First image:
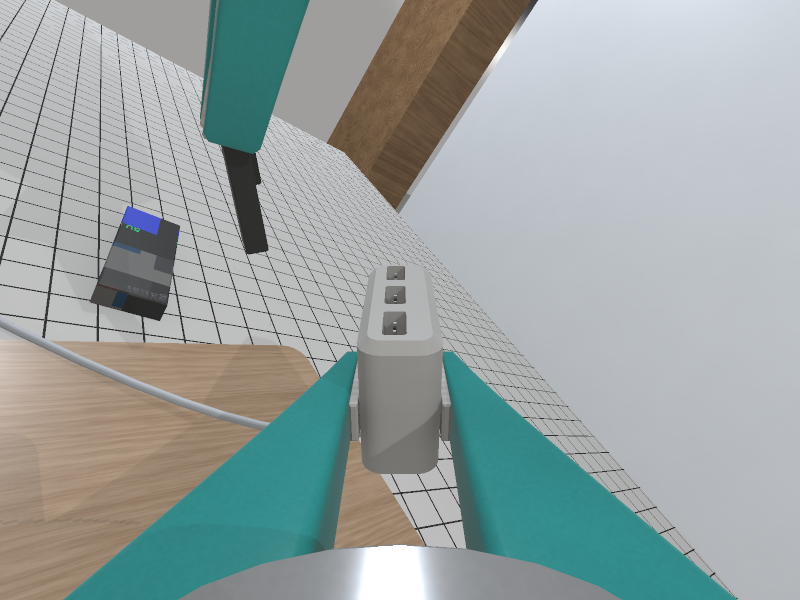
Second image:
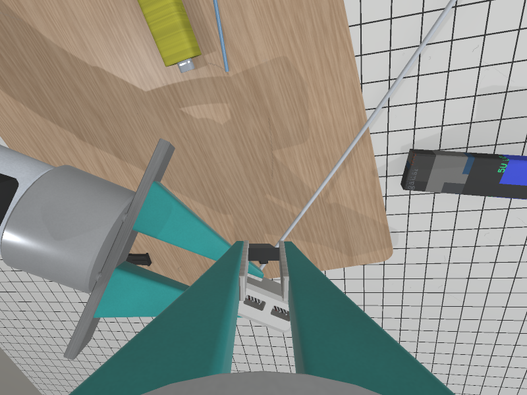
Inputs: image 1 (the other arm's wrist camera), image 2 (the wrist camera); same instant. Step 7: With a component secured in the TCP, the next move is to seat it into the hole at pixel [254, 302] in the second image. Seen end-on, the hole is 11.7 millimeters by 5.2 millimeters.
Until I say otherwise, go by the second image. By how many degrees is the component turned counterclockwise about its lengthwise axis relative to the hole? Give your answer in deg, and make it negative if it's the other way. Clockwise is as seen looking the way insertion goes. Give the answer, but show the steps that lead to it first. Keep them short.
Across its tip, its midline runs from (247, 248) to (270, 248)
Matched to the hole, that would run from (248, 243) to (269, 252)
So it's rolled about 22° counterclockwise
Final answer: 22

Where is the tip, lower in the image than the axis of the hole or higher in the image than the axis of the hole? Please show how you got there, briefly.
Tip at (259, 248), hole at (254, 302)
Gap along the axis ≈ 16.1 mm
Pushed straight in, it lands at (256, 243)
Its miss has a component of 59.3 px up in the image
Scale that way ≈ 1.84 px/mm
Offset = 59.3 / 1.84 = 32.2 mm
Final answer: higher

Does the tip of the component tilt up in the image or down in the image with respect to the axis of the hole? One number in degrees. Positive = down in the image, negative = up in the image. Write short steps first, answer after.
Tip at (259, 248)
20 mm back along its center line: (262, 252)
If it were straight, that would be at (262, 255)
The difference has a component of 3.5 px up in the image
At about 2.36 px/mm, that's 3.5 / 2.36 = 1.5 mm
Its back end leans asin(1.5 / 20) = 4° that way, so its tip points down in the image
Final answer: 4

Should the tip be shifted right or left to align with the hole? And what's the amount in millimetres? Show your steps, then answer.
Tip at (259, 248), hole at (254, 302)
Gap along the axis ≈ 16.1 mm
Pushed straight in, it lands at (256, 243)
Its miss has a component of 2.3 px right
Scale that way ≈ 1.83 px/mm
Offset = 2.3 / 1.83 = 1.3 mm
Final answer: left, 1.3 mm
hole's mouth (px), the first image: (395, 294)
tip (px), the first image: (255, 246)
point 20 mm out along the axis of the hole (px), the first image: (394, 216)
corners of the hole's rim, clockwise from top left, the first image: (385, 285), (405, 285), (405, 303), (384, 303)
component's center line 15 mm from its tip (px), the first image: (240, 175)
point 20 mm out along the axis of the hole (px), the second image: (257, 317)
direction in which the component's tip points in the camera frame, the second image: [-0.08, 0.08, 0.99]
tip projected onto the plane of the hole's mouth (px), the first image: (264, 313)

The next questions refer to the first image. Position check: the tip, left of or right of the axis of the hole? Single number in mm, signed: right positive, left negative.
-31.6

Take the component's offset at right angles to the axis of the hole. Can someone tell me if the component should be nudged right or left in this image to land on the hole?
It should be nudged right.
